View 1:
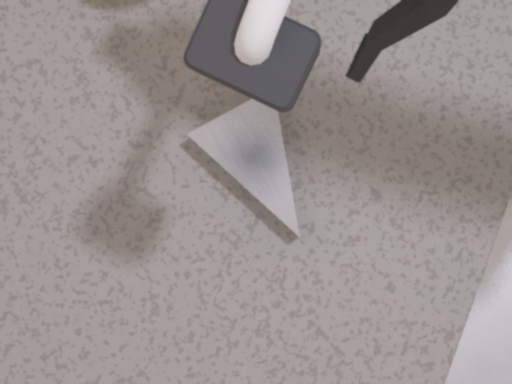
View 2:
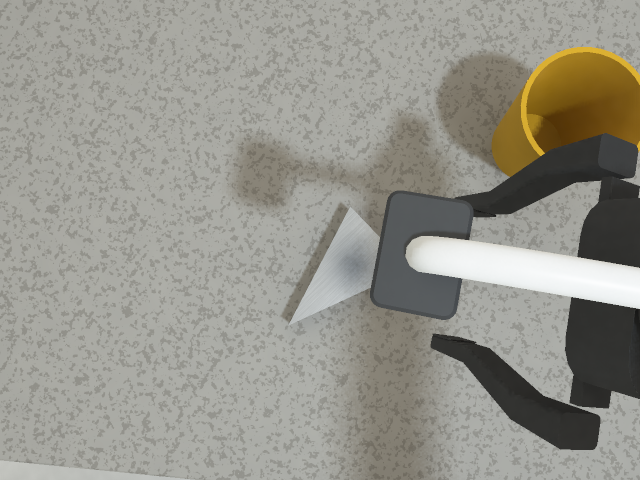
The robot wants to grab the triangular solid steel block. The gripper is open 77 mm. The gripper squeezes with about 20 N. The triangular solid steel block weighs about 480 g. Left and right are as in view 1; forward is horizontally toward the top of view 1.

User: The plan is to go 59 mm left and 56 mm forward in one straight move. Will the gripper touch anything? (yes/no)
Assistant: yes
